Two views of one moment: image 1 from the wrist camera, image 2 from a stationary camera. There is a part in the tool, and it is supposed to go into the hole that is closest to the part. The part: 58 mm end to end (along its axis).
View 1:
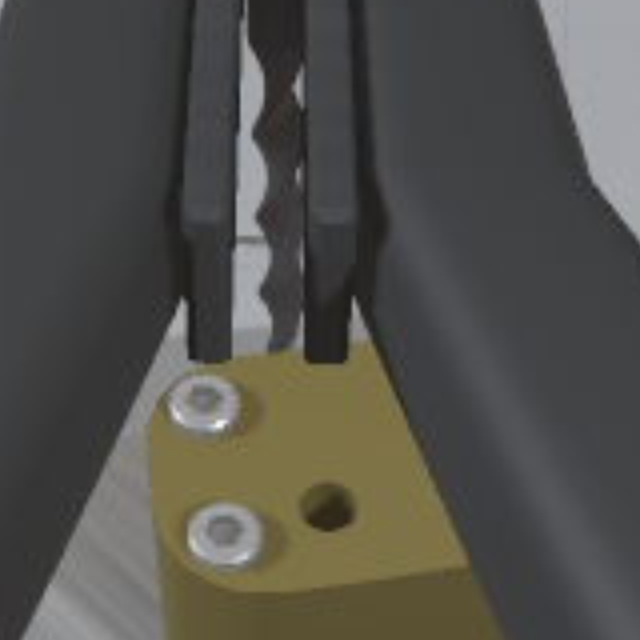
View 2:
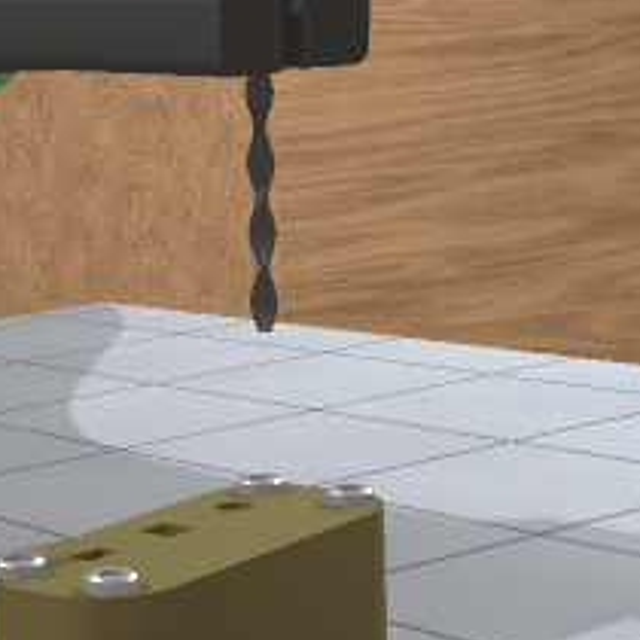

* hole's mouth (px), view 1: [328, 506]
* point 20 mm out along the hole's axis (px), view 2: [228, 351]
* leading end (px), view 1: [282, 338]
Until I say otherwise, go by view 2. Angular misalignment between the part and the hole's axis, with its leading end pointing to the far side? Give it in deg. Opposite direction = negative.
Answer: -1
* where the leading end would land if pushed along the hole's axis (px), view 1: [279, 482]
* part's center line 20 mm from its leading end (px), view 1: [278, 167]
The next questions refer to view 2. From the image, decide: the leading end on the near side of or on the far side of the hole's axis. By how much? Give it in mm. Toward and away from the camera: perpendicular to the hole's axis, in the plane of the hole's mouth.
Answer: far side, 1.3 mm
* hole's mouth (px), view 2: [234, 506]
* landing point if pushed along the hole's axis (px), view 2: [270, 503]
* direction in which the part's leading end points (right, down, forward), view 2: [0.06, 0.99, 0.15]
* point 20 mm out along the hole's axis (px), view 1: [337, 379]
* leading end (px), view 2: [264, 331]
